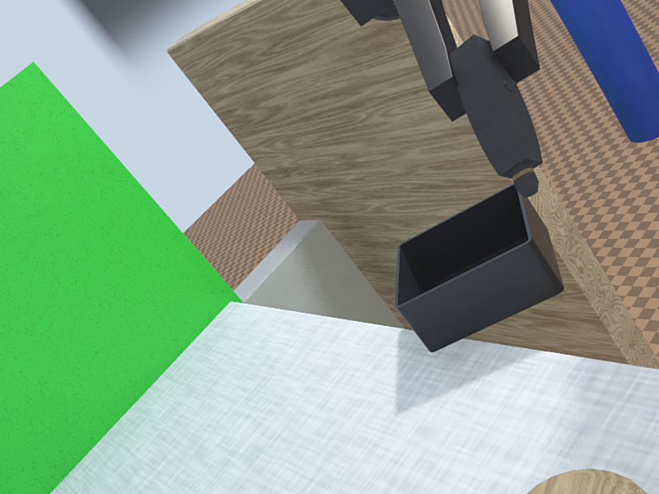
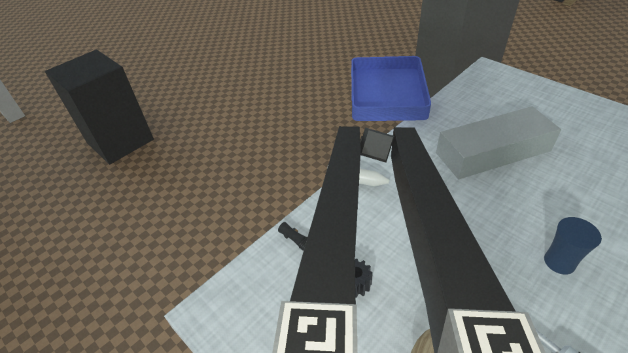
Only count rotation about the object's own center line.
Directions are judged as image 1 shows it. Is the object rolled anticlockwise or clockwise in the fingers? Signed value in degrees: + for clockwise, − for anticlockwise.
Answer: -15.3
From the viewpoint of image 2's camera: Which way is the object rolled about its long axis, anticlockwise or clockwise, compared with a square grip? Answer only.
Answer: Clockwise
